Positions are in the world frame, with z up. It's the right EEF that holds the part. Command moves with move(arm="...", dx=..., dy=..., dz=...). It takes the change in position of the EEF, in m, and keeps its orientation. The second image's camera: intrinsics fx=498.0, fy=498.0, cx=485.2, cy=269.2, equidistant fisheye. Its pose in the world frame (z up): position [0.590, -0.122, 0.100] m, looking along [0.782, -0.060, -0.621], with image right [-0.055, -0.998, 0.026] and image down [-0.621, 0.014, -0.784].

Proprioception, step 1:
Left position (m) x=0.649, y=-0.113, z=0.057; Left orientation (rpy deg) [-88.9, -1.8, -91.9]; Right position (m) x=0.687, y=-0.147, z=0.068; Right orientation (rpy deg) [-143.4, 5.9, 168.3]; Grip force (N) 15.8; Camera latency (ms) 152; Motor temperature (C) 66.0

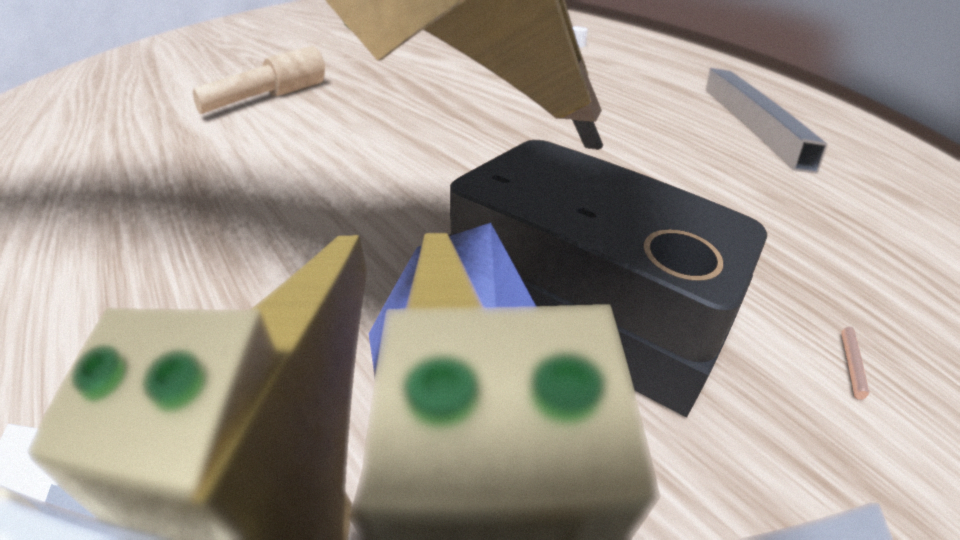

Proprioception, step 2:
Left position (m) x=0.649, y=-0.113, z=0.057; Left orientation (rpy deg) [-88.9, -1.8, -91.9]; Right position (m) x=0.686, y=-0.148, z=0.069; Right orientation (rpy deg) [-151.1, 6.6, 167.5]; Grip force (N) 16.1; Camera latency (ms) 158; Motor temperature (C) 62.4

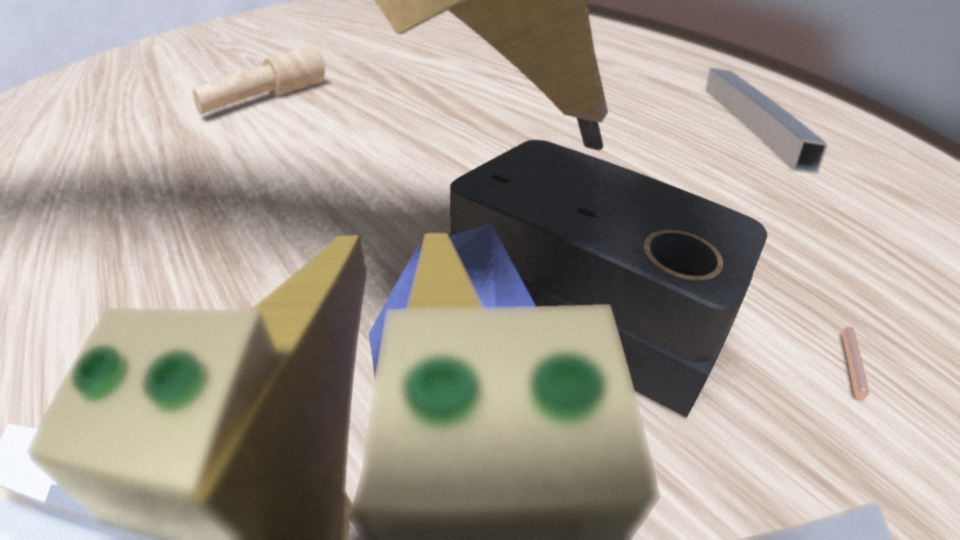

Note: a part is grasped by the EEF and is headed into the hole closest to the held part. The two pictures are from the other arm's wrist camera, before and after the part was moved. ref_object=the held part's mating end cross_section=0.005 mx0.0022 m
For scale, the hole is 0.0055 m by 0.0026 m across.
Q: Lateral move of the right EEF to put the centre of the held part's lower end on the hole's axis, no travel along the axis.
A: move(arm="right", dx=0.001, dy=-0.001, dz=0.000)
